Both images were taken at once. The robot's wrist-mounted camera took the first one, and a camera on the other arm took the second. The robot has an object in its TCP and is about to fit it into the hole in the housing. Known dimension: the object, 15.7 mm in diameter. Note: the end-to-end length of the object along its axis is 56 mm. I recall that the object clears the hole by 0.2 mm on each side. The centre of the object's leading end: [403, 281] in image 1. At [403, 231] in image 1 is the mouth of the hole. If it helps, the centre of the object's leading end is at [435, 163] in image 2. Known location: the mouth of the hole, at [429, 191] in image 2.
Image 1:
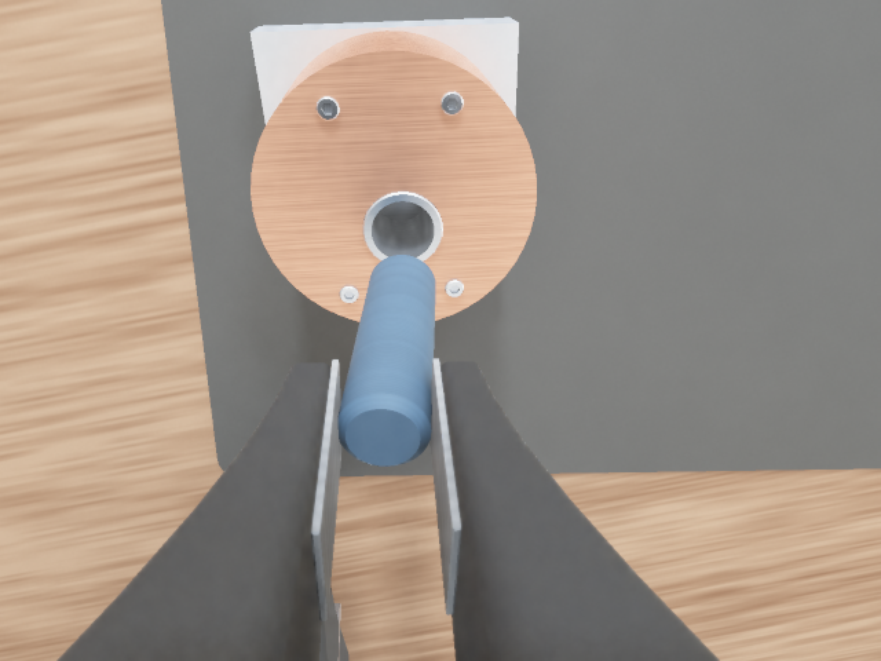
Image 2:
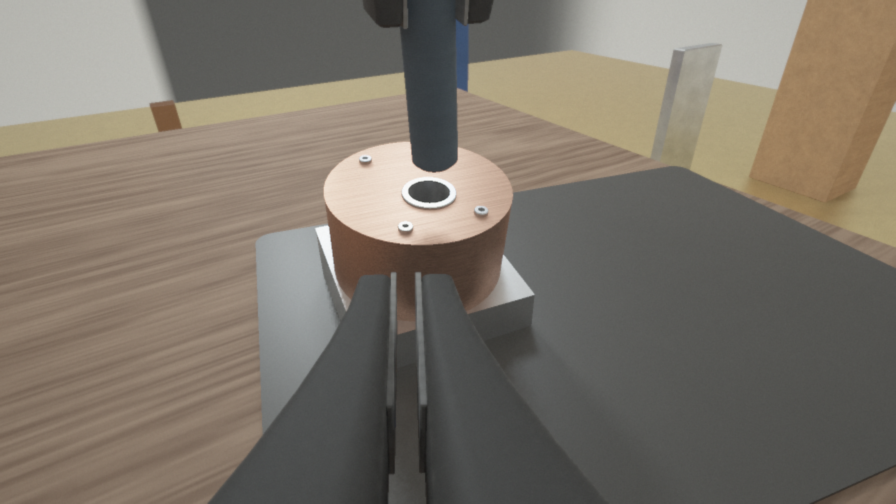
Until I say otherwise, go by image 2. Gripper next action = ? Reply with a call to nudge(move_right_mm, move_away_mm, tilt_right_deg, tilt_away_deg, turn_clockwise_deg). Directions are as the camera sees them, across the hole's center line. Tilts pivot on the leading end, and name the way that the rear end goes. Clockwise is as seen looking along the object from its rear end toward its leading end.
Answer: nudge(-1.8, 6.1, 5, 2, 0)
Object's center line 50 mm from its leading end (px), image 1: [385, 416]
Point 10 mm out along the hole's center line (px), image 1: [404, 247]
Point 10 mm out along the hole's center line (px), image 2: [429, 167]
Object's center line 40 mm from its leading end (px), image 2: [428, 40]
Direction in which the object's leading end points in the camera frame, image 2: [0.03, 0.75, 0.66]
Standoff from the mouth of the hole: 15.4 mm
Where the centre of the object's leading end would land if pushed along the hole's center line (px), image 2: [433, 200]
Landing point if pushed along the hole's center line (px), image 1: [401, 254]
